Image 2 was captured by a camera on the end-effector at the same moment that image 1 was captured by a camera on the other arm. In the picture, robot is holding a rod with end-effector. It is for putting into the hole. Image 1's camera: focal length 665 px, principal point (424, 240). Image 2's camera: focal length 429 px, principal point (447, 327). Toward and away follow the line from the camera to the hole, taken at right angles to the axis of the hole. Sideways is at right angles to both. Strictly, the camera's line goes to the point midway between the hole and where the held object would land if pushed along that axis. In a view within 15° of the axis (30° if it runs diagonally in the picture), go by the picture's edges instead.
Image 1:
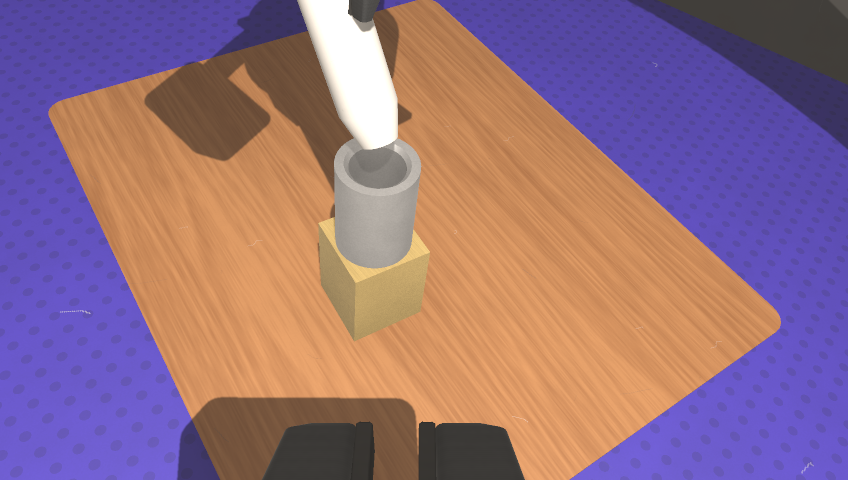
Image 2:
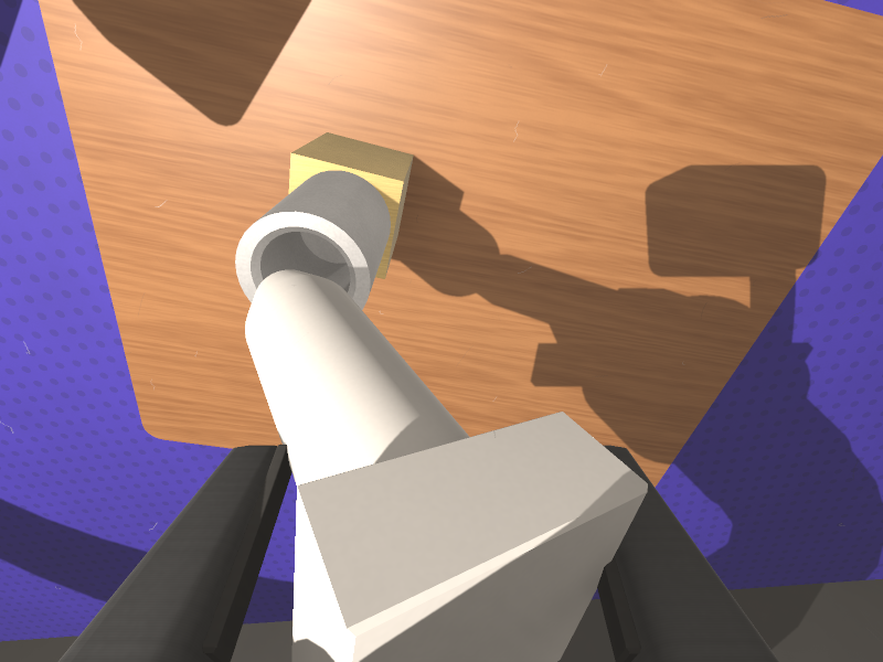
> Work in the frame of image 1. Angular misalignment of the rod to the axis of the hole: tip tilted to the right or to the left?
right

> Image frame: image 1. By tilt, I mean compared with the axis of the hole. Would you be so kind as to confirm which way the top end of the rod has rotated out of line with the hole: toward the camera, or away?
Away

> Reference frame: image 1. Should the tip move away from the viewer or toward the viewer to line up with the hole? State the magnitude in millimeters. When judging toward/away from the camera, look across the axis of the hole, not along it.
away, 0.1 mm

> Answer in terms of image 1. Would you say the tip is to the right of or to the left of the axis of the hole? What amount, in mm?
right, 0.1 mm
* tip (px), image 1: (379, 140)
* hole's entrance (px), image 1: (377, 163)
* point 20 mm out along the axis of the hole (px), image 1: (379, 129)
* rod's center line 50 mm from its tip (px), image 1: (339, 22)
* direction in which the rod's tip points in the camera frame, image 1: [0.27, 0.84, 0.46]
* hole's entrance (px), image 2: (303, 277)
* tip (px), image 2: (288, 299)
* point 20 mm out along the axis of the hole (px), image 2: (280, 311)
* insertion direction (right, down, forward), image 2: [0.00, -0.52, 0.85]
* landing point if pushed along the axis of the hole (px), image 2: (303, 277)
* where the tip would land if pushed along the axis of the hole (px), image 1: (378, 163)
